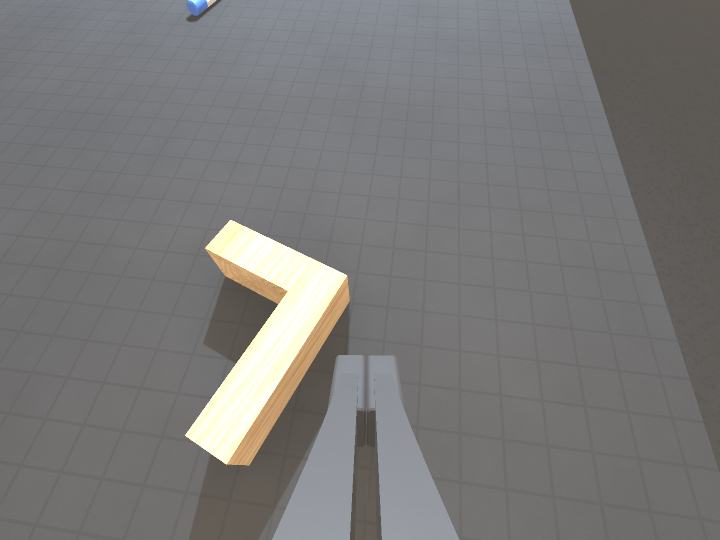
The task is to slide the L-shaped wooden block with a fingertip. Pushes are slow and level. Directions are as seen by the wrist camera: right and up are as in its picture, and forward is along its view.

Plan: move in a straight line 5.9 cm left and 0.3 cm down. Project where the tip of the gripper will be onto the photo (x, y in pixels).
(208, 378)

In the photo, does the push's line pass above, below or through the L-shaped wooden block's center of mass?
Below it

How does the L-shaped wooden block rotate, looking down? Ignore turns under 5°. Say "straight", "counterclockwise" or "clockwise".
clockwise

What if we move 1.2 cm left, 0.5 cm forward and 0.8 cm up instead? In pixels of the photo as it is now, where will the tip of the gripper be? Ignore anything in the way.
(336, 346)

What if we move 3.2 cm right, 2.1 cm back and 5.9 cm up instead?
(470, 199)

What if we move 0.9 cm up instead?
(366, 345)
